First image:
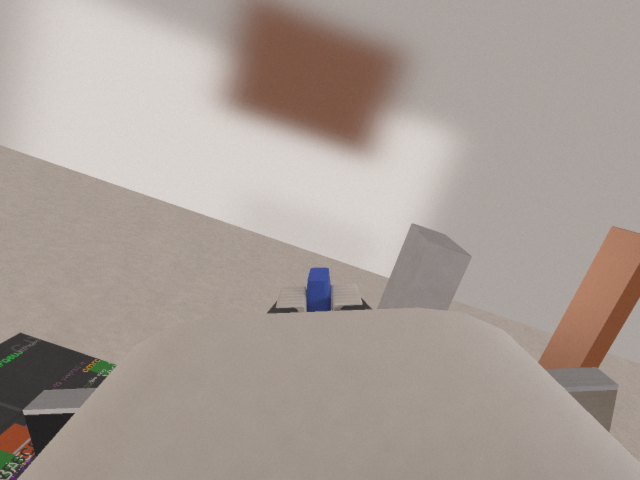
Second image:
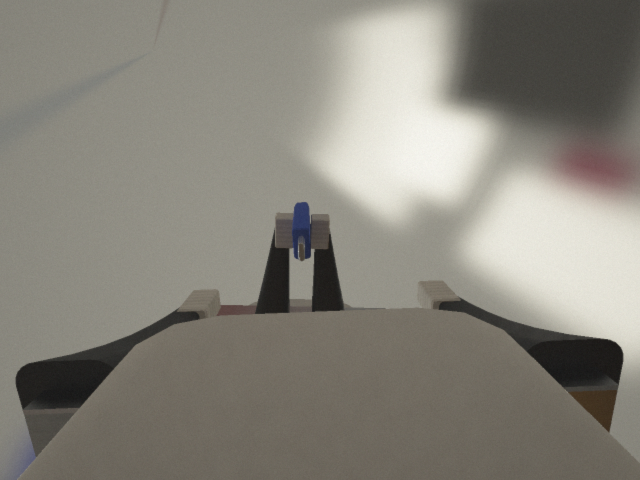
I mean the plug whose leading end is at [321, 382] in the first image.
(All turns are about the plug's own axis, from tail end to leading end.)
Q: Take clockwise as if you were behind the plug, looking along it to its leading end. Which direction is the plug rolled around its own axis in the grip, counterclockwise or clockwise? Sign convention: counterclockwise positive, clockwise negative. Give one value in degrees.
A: -5
